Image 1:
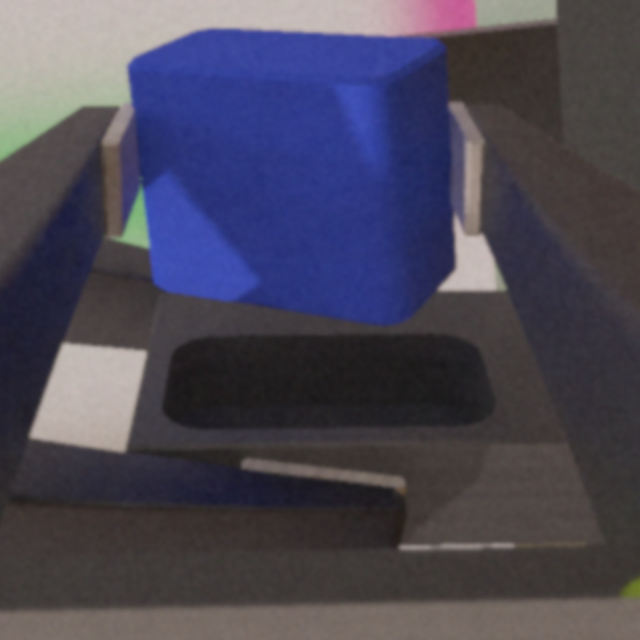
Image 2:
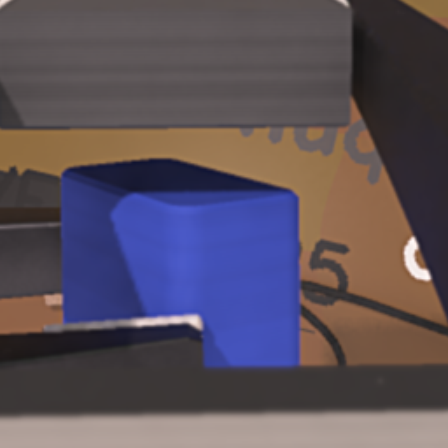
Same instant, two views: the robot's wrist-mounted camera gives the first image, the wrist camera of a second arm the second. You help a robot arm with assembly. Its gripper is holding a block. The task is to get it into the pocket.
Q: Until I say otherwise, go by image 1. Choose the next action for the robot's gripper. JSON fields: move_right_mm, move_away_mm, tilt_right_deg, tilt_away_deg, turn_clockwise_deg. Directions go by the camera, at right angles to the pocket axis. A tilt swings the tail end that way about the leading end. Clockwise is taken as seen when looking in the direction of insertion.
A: {"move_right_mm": 3.6, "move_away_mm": -6.1, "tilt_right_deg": 5, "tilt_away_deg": 0, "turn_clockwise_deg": -30}
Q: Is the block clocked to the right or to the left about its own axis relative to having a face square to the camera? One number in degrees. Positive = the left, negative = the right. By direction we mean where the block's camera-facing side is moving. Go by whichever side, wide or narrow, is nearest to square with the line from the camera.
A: 31
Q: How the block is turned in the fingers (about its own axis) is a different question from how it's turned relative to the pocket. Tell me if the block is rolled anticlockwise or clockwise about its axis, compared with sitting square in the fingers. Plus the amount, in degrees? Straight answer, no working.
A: 30° clockwise
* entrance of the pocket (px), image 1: [328, 378]
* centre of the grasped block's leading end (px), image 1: [304, 277]
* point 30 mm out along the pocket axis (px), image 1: [330, 184]
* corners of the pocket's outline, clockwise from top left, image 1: [174, 336], [474, 332], [504, 425], [157, 430]
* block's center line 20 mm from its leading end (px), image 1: [293, 149]
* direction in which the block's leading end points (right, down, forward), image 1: [0.07, 0.95, 0.30]
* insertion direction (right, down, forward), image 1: [-0.01, 0.96, 0.30]
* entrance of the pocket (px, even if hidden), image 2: [133, 92]
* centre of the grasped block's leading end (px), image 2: [172, 179]
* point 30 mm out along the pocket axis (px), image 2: [135, 275]
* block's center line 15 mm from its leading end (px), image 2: [173, 274]
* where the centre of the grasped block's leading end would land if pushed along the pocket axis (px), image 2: [172, 96]
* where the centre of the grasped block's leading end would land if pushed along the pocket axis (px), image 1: [304, 358]
